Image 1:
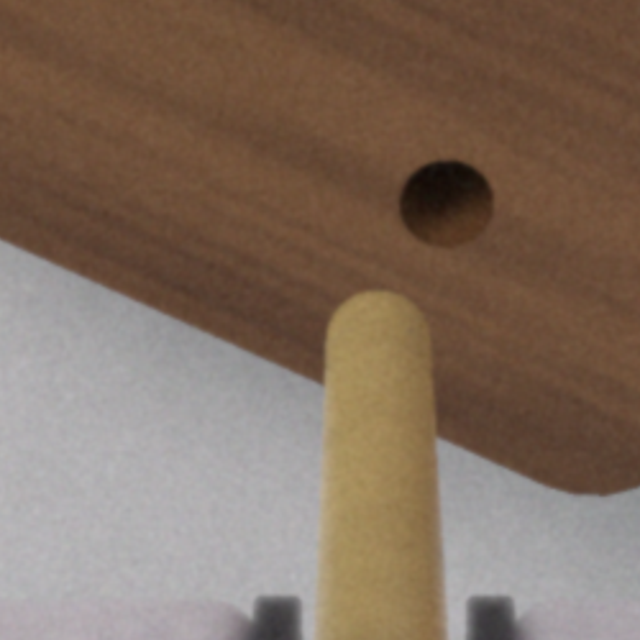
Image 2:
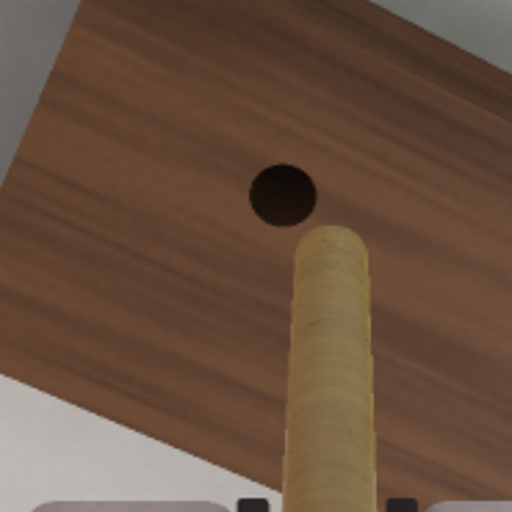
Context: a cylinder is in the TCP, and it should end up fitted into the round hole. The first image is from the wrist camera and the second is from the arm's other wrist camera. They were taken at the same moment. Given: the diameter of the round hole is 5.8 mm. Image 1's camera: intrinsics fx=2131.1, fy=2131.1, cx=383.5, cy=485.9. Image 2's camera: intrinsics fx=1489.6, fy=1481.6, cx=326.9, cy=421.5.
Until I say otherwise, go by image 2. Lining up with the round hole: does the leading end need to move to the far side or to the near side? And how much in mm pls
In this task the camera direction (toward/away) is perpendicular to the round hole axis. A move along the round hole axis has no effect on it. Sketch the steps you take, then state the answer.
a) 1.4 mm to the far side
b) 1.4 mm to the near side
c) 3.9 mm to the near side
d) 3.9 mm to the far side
Image 2: leading end at (331, 258), round hole at (283, 196)
Image 1: leading end at (378, 338), round hole at (446, 204)
Let g be the gap along the axis, d the offset away from image 2's camera, and s the offset to the right in image 2
s ≈ 4.1 mm
In image 2 it looks 4.5 mm out along the axis: 0.37 g + 0.93 d - 0.04 s = 4.5
In image 1 it looks 7.1 mm out along the axis: 0.39 g - 0.91 d - 0.1 s = 7.1
Solving: g = 16.1 mm, d = -1.4 mm
So: a
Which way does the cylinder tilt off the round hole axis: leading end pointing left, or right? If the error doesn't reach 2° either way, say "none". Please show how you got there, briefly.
Leading end at (331, 258)
30 mm back along its center line: (329, 488)
If it were straight, that would be at (332, 465)
The difference has a component of 2.2 px left
At about 16.73 px/mm, that's 2.2 / 16.73 = 0.1 mm
Its back end leans asin(0.1 / 30) = 0° that way
So: none
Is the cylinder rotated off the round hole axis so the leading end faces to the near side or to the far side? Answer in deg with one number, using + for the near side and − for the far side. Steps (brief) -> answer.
If it were straight, the cylinder would be seen about 24° from end-on
It's seen about 27° from end-on
Its back end leans 27 - 24 = 3° to the far side, so its leading end points to the near side
So: 3
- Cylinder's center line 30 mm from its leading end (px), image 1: (381, 619)
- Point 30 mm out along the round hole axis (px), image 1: (462, 445)
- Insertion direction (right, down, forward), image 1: [0.00, -0.51, 0.86]
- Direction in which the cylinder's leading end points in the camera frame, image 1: [-0.01, -0.46, 0.89]
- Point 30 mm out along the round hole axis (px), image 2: (271, 358)
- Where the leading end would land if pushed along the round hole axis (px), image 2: (331, 182)
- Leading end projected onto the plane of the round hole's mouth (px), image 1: (378, 223)
